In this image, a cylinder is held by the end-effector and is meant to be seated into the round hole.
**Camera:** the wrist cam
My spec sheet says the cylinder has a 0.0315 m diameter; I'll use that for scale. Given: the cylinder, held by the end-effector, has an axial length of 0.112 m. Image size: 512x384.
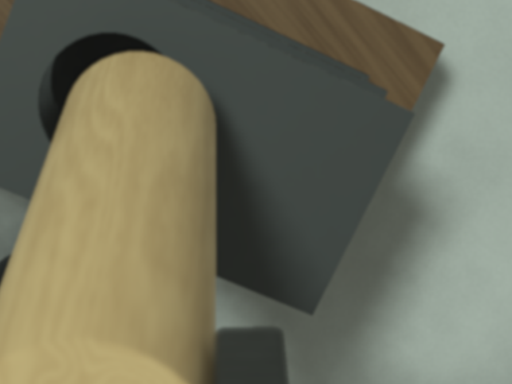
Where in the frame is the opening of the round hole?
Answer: [111, 106]
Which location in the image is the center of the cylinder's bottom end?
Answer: [140, 126]
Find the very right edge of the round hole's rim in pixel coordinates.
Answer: [183, 105]
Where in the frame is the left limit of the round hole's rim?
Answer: [38, 107]
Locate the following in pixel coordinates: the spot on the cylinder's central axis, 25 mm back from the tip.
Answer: [132, 172]
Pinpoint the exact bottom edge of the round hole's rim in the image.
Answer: [114, 177]
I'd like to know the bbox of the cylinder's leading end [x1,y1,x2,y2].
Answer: [64, 51, 215, 195]
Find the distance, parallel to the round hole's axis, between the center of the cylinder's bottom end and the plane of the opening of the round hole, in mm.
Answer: Unclear when looking along the axis: probably 6 to 31 mm. A side view would help.
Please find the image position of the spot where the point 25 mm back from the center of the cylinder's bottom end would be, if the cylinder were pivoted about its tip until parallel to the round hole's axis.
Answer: [138, 152]
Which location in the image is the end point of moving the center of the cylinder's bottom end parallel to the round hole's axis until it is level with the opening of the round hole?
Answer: [140, 114]
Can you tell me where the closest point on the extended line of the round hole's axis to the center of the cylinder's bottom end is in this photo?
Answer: [109, 117]
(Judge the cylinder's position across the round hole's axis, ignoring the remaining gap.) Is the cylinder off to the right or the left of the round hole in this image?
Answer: The right
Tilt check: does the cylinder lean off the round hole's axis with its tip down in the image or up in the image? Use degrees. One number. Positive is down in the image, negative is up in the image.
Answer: -9
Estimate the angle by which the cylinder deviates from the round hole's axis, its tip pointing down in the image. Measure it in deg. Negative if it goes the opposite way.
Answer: -9
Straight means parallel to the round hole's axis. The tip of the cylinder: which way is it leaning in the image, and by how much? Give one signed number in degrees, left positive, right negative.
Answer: -3°
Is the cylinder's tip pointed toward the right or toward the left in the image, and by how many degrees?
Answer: Toward the right, 3°
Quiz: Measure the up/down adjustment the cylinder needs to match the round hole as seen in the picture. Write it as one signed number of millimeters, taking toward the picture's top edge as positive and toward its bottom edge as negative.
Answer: +2 mm
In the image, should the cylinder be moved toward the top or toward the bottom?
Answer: Top
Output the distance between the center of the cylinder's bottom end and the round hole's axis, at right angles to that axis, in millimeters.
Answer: 7 mm
